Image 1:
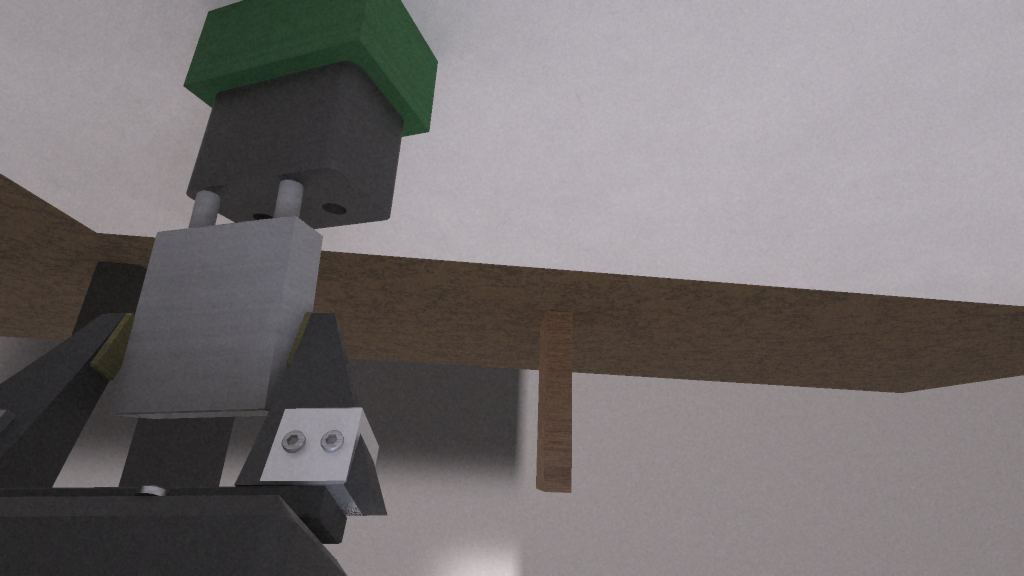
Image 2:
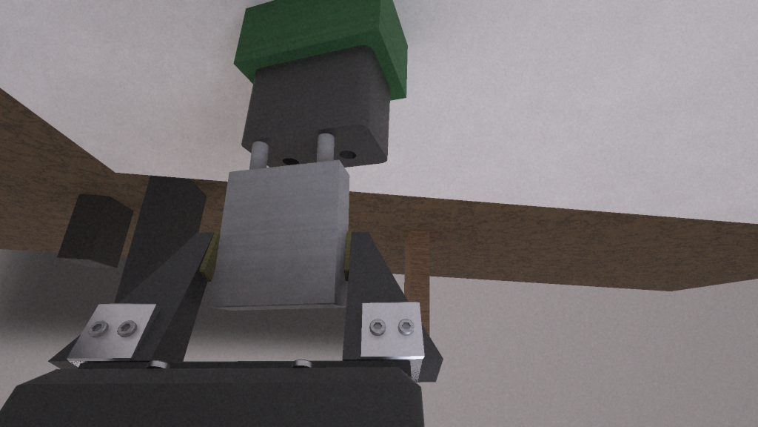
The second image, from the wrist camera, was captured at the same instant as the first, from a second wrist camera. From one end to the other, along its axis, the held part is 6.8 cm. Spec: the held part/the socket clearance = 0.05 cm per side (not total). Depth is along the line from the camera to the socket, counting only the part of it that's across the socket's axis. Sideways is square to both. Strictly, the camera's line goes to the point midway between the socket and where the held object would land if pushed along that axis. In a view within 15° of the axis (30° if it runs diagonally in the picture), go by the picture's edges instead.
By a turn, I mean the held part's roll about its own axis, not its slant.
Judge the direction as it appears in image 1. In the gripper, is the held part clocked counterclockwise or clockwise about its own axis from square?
counterclockwise

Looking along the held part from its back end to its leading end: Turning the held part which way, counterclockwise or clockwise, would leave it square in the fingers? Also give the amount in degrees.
12 deg clockwise

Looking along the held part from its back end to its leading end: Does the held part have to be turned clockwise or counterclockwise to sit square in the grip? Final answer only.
clockwise

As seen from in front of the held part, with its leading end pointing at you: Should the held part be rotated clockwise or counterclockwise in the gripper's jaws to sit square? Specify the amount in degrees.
12 deg counterclockwise
